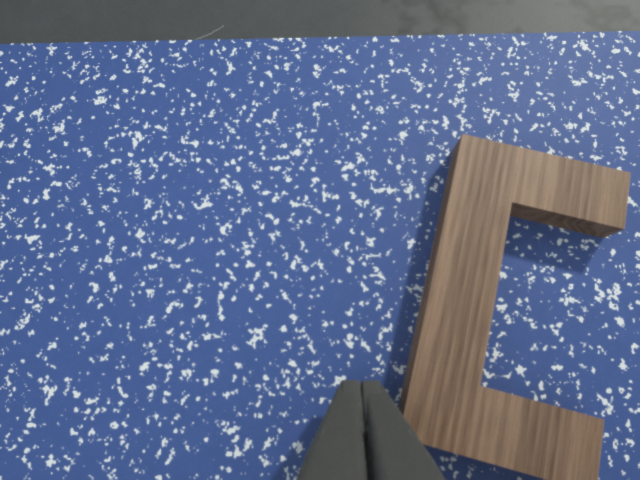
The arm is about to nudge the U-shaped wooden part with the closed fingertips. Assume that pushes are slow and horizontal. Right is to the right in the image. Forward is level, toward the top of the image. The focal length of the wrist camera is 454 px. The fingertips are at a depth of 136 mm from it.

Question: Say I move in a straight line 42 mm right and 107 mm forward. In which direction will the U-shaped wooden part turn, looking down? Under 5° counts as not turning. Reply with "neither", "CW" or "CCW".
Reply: neither

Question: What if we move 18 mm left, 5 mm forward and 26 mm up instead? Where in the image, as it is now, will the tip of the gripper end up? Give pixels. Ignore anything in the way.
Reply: [295, 382]
